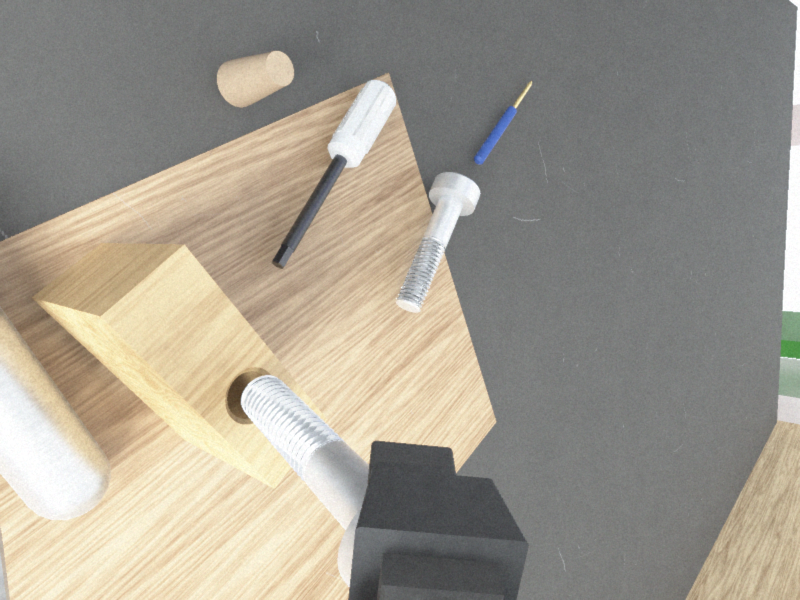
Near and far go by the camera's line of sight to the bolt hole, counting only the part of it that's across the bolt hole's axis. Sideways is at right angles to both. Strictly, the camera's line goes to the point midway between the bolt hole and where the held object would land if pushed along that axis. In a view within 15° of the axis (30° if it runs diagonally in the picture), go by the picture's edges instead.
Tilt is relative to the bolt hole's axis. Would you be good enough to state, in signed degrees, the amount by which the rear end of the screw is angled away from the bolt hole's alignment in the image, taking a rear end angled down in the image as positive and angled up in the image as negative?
+16°

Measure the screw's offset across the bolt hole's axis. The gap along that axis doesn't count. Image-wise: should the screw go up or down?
Down

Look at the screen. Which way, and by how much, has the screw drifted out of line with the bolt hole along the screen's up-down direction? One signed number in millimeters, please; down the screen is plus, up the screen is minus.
-1.4 mm

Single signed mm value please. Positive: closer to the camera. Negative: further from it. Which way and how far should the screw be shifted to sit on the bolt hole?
2.5
